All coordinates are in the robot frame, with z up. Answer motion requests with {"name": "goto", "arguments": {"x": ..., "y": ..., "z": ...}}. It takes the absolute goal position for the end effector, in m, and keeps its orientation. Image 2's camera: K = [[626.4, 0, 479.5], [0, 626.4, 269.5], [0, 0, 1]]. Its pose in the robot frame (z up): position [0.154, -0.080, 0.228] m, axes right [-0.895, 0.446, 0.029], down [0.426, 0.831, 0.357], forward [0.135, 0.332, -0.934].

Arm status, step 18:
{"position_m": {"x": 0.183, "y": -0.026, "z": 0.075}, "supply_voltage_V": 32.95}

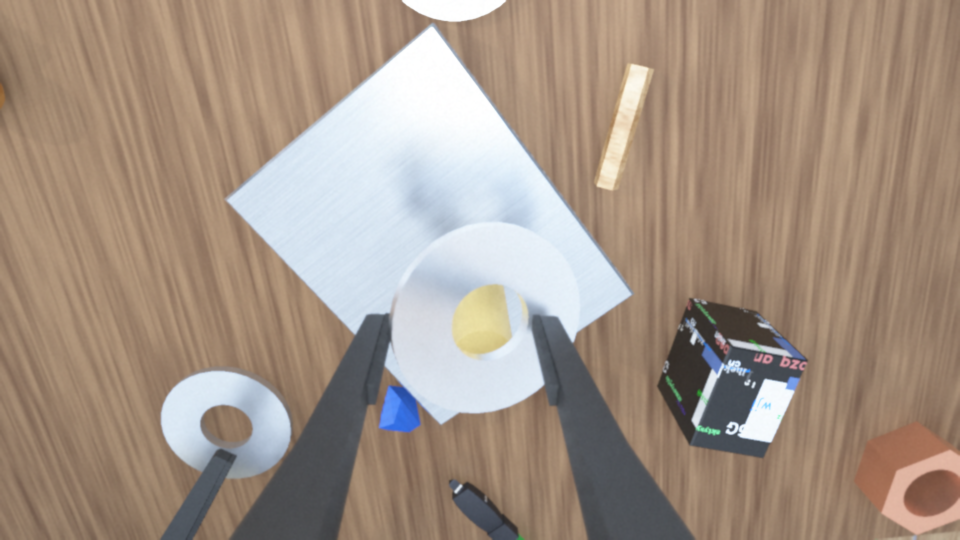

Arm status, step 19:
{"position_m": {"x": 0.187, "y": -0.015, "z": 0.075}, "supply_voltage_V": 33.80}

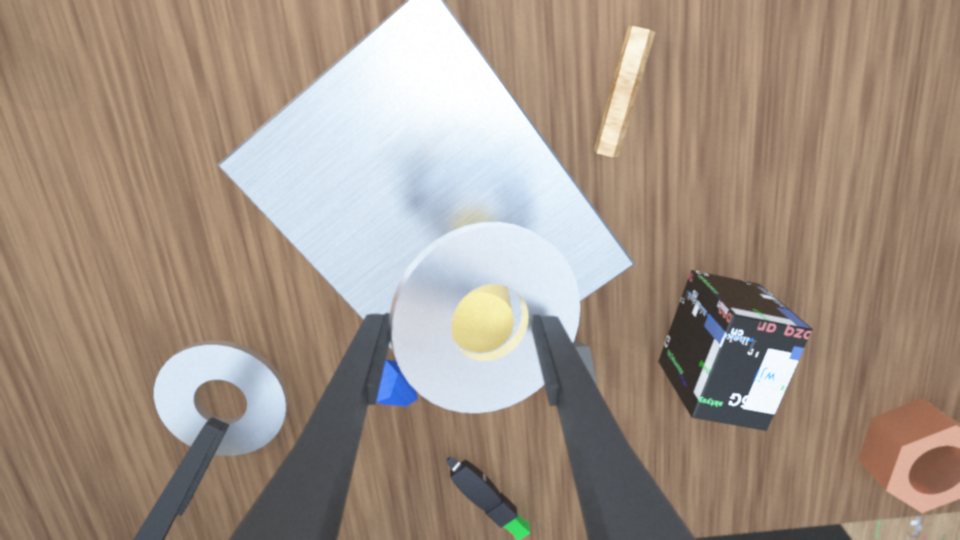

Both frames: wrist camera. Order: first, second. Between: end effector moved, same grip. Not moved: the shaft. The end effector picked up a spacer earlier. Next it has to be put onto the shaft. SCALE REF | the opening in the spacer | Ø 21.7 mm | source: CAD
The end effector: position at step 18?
{"x": 0.183, "y": -0.026, "z": 0.075}

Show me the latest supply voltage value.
33.80 V

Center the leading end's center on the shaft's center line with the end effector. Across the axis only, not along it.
{"name": "goto", "arguments": {"x": 0.190, "y": -0.010, "z": 0.075}}
